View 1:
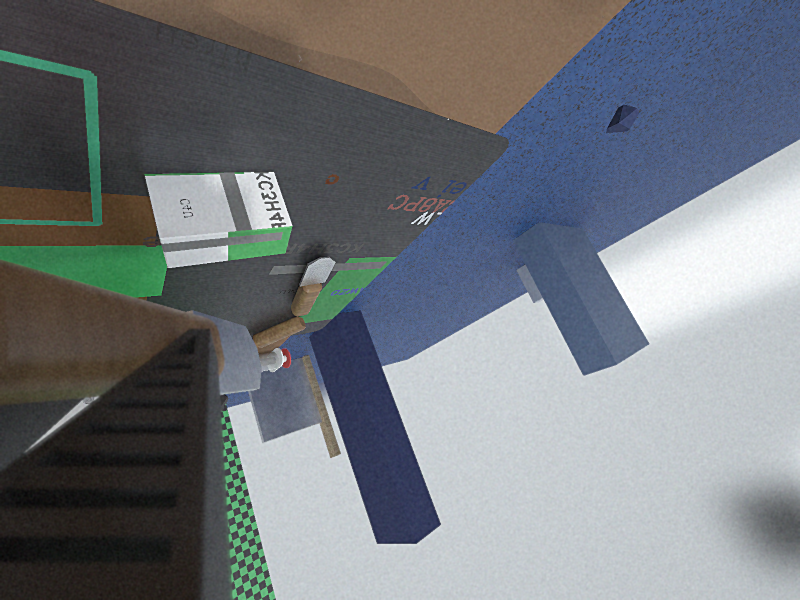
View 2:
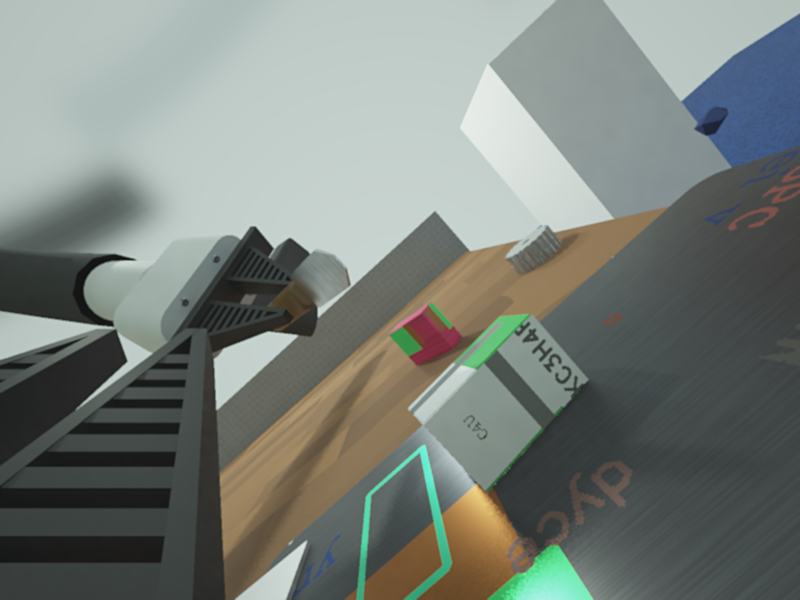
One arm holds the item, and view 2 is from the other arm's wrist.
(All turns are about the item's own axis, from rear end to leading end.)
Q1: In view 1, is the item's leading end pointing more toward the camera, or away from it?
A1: away
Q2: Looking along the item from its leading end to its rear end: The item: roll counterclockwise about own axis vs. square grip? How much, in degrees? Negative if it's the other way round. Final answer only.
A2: -16
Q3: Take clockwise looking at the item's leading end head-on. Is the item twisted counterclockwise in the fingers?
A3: no
